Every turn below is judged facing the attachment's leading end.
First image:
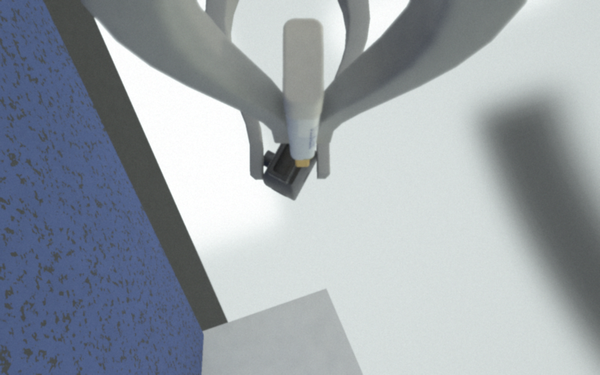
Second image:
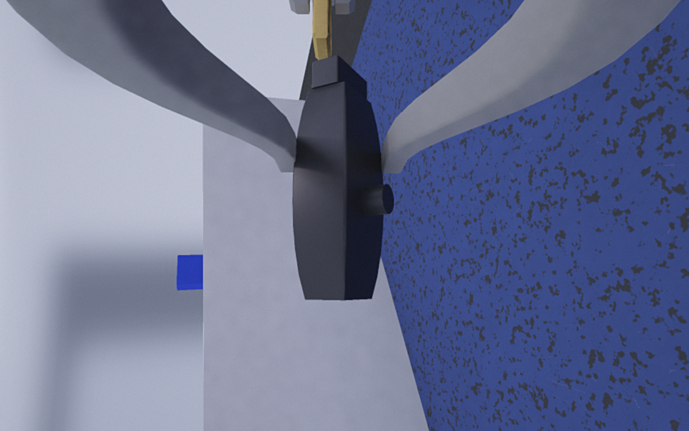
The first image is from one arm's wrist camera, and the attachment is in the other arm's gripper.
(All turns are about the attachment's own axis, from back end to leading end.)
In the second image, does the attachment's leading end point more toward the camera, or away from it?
away

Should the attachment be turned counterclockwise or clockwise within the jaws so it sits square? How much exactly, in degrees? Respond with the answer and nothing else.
29° counterclockwise
